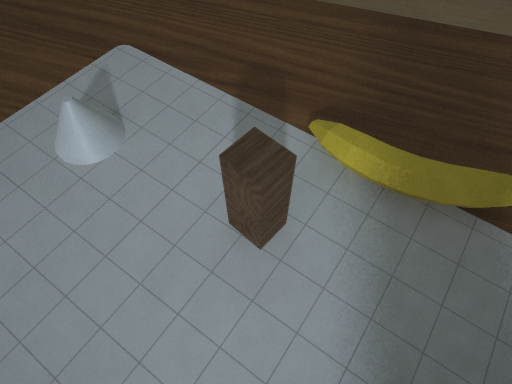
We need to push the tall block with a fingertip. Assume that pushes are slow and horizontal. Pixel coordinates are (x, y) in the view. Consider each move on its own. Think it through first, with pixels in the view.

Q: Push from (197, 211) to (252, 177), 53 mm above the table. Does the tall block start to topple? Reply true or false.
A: Center of mass: (257, 194)
The push is 53 mm up, and the edge of the base is 12 mm past the center of mass.
Tipping takes table friction over about 0.2, and most tables have more.
Answer: true

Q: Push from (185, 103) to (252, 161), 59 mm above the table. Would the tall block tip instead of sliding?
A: Center of mass: (257, 194)
The push is 59 mm up, and the edge of the base is 13 mm past the center of mass.
Tipping takes table friction over about 0.2, and most tables have more.
Answer: Yes.
